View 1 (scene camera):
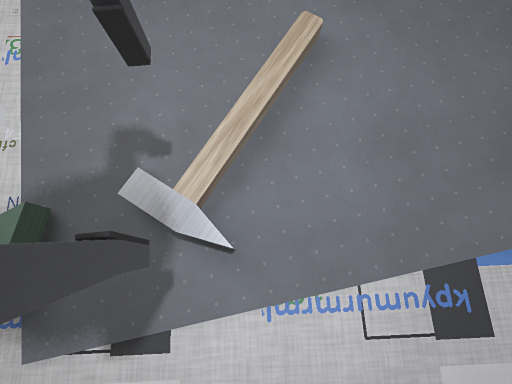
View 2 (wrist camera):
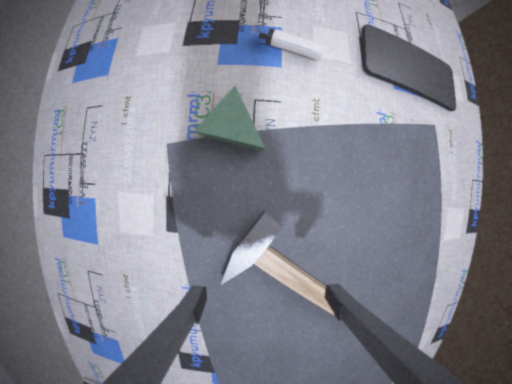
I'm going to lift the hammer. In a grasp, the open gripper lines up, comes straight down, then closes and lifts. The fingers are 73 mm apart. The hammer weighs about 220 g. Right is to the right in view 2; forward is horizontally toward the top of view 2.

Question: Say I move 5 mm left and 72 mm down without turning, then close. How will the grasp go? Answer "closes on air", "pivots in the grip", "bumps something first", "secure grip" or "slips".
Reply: secure grip

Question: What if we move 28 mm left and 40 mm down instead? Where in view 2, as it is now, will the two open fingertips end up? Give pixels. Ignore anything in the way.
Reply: (181, 266) and (273, 268)

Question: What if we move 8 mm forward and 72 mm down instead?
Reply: (221, 245) and (301, 245)

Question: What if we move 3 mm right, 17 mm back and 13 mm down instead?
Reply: (216, 304) and (320, 302)

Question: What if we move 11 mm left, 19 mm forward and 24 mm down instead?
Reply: (196, 250) and (302, 251)

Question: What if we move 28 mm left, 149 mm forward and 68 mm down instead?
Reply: (189, 90) and (271, 89)

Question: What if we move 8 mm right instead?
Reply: (220, 293) and (336, 289)

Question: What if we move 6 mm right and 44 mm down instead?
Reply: (224, 265) and (315, 264)

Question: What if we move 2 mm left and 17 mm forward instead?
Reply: (201, 268) and (323, 267)
